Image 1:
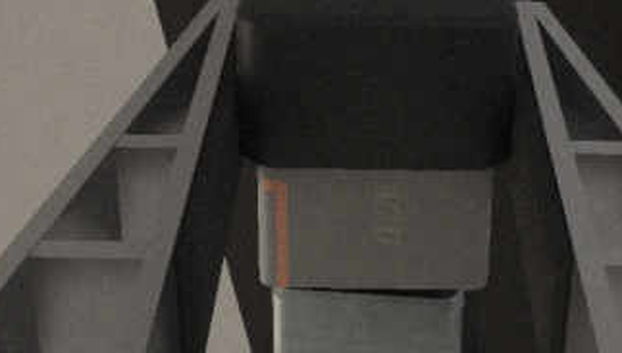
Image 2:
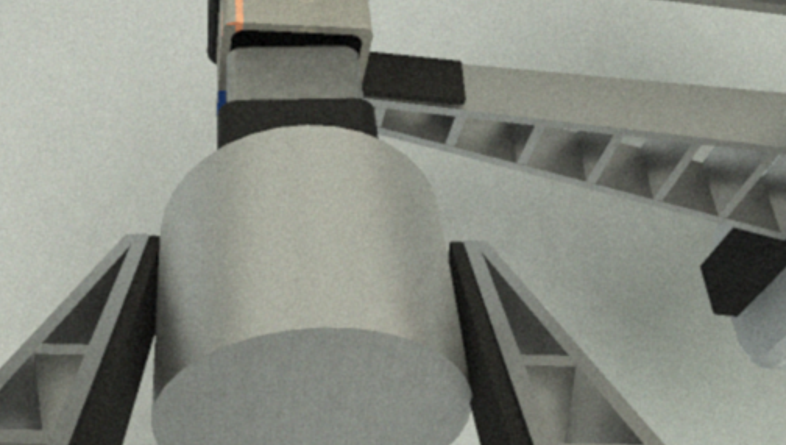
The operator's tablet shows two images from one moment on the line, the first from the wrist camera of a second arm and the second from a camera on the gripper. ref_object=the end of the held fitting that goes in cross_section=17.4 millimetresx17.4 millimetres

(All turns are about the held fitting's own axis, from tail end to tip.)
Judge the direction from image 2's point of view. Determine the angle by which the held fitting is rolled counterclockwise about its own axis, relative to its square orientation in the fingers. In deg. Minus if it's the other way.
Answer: -1.6
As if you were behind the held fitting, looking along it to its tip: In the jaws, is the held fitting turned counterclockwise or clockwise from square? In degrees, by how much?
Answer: clockwise, 1.6 degrees
